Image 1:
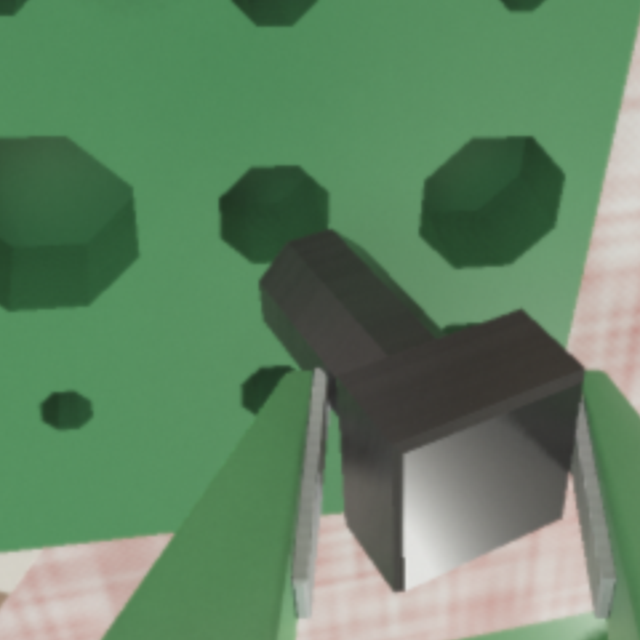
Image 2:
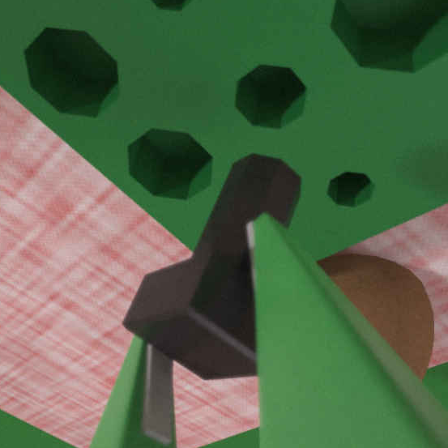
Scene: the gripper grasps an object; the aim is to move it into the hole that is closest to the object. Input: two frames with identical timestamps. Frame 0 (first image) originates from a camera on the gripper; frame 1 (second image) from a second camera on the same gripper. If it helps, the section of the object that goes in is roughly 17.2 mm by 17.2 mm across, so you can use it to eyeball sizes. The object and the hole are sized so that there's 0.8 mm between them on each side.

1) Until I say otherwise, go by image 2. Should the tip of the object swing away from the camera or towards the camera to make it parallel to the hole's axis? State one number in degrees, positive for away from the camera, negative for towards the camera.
+11.8

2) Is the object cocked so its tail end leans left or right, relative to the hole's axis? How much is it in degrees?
Left, 11.1°

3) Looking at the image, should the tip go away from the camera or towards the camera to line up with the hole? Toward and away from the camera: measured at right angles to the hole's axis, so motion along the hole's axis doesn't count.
Towards

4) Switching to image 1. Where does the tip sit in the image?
(313,283)

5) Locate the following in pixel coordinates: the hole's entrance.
(274,216)

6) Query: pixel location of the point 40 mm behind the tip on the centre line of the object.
(453,445)

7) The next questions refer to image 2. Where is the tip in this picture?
(266,179)

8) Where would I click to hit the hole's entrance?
(270,98)

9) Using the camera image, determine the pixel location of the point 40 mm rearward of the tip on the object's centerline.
(211,316)

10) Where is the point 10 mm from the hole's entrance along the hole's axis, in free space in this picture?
(267,119)

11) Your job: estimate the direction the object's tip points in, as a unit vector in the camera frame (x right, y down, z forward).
[0.37, -0.83, 0.42]

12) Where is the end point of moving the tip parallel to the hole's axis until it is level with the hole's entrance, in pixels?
(276,113)

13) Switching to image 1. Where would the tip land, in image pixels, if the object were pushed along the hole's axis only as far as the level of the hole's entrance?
(284,190)

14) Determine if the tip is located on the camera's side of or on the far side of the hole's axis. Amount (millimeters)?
Camera's side, 4 mm

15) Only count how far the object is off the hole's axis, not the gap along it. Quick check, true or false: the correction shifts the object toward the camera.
False

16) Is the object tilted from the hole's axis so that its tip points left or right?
Left

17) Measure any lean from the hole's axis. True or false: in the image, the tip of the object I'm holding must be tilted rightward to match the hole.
True
